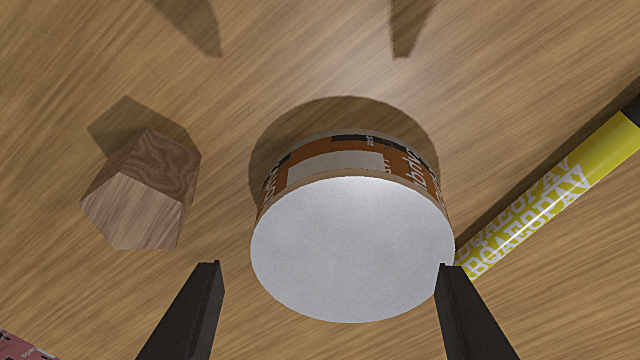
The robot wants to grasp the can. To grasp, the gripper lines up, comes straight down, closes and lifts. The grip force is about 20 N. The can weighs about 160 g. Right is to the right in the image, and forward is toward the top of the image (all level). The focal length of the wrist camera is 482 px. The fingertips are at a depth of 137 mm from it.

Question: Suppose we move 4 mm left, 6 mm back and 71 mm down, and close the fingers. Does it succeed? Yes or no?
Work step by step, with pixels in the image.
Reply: Open fingertips: [247, 157] and [395, 159]
Their height above the table: 13 mm
Way in: a finger hits the can at [400, 204].
Answer: No

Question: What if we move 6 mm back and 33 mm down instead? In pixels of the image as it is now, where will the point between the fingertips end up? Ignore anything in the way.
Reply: [329, 217]

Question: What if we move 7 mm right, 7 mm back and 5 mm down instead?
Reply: [353, 282]
